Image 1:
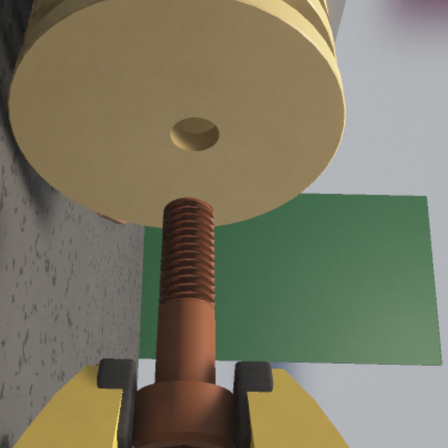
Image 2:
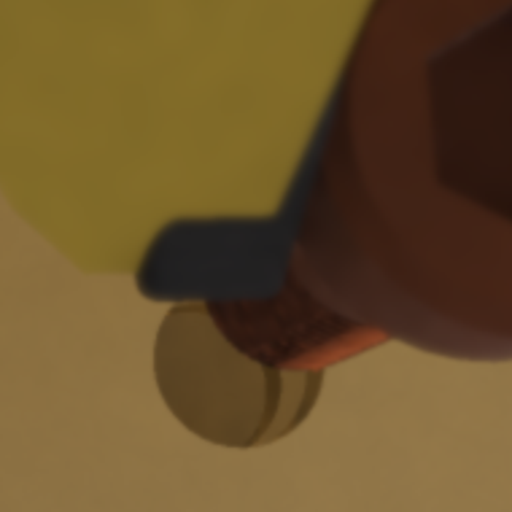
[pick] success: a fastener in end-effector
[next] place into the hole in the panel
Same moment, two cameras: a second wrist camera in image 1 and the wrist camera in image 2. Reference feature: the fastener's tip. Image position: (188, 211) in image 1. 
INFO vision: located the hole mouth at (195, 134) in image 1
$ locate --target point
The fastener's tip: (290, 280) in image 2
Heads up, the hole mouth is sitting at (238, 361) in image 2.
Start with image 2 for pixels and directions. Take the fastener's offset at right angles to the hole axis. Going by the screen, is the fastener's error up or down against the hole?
The error is up on the screen.
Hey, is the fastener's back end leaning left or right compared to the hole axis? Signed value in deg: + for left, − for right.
0
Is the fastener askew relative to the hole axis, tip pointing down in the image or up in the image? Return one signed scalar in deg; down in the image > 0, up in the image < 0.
0
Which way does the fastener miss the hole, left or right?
left
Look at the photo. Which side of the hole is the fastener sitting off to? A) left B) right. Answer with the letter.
A
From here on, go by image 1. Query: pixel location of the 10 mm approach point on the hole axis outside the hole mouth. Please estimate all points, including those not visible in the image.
(194, 164)
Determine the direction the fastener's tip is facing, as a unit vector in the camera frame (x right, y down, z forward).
[0.02, -0.82, 0.57]
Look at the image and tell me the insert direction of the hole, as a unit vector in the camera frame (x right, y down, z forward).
[0.02, -0.82, 0.57]
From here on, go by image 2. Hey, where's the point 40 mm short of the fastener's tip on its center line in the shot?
(460, 169)
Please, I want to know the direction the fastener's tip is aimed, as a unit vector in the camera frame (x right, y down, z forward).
[-0.03, 0.22, 0.97]
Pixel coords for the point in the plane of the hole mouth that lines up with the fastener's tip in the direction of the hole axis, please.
(220, 327)
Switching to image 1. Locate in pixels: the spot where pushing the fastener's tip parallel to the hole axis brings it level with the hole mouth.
(190, 127)
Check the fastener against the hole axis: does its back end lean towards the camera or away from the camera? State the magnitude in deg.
0°
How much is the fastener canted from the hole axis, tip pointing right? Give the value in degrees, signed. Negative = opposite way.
0
